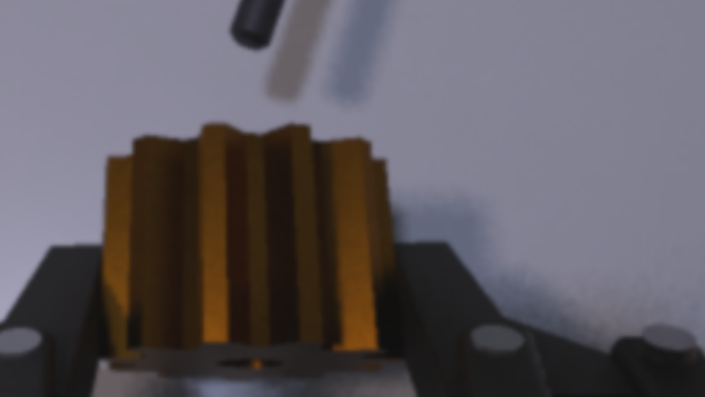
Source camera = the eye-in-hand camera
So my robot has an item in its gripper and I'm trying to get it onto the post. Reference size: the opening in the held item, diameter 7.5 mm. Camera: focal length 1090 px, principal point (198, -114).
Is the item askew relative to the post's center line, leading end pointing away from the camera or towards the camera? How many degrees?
6° away
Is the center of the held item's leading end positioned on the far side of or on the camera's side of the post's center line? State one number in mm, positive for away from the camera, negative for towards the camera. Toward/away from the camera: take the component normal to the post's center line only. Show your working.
Leading end at (245, 166), post at (247, 44)
Gap along the axis ≈ 15.7 mm
Pushed straight on, it lands at (285, 46)
Its miss has a component of 10.7 px towards the camera
Scale that way ≈ 2.37 px/mm
Offset = 10.7 / 2.37 = 4.5 mm
So: -4.5
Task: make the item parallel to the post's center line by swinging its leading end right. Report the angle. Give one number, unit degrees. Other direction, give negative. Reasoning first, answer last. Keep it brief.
Leading end at (245, 166)
20 mm back along its center line: (249, 346)
If it were straight, that would be at (187, 336)
The difference has a component of 61.2 px right
At about 9.1 px/mm, that's 61.2 / 9.1 = 6.7 mm
Its tail end leans asin(6.7 / 20) = 20° that way, so its leading end points left
So: 20
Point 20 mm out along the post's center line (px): (194, 192)
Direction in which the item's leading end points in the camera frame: [0.00, -0.86, 0.51]
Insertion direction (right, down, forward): [0.34, -0.85, 0.41]
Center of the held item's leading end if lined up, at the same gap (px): (206, 159)
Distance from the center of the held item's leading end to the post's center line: 6.5 mm
